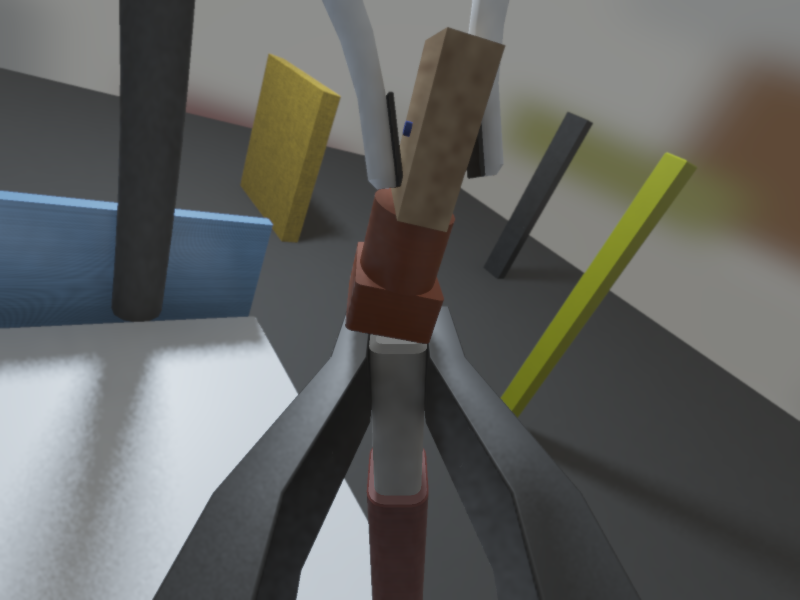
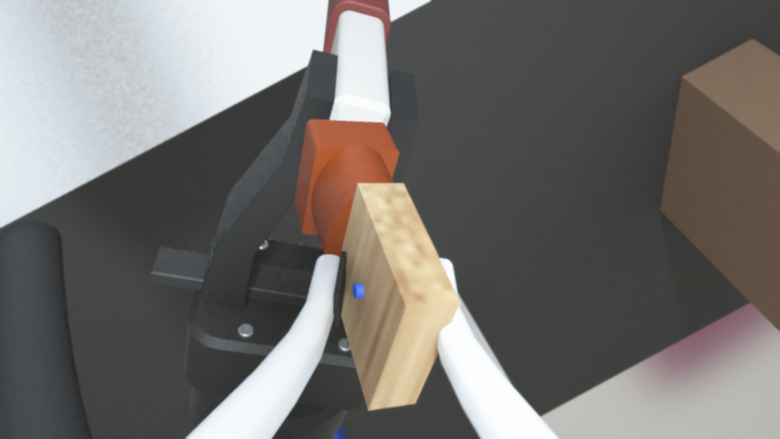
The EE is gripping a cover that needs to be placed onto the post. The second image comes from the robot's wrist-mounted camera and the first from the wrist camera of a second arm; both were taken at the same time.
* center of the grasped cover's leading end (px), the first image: (386, 310)
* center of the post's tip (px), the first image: (398, 325)
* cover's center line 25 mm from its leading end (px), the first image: (412, 214)
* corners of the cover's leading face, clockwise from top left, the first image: (349, 280), (418, 294), (430, 345), (344, 330)
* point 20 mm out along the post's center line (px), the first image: (398, 255)
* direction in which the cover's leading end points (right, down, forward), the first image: [-0.25, 0.87, 0.43]
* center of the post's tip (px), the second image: (354, 137)
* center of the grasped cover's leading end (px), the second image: (338, 164)
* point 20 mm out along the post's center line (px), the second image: (354, 184)
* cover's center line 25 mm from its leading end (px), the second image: (363, 231)
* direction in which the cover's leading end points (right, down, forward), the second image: [-0.28, -0.66, 0.70]
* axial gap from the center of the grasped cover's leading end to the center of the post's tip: 7 mm
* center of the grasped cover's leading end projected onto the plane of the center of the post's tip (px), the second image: (339, 148)
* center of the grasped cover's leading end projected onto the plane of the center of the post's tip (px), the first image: (386, 334)
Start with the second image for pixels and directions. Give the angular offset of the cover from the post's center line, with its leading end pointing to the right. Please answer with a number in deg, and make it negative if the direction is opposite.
-14.2
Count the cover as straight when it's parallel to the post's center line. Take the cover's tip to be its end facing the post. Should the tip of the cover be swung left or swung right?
It should be swung right.
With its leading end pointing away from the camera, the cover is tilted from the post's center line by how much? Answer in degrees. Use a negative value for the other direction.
-1.1
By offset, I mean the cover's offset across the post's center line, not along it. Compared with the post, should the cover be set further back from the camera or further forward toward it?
Further forward
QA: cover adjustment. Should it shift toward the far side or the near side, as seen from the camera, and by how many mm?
Near side, 4 mm
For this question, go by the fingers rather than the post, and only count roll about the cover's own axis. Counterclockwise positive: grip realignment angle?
+11.6°
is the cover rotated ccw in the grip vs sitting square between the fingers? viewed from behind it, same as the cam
no
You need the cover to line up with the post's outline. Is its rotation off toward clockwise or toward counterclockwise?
It's off toward counterclockwise.
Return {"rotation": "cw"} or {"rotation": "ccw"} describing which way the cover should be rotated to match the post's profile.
{"rotation": "cw"}
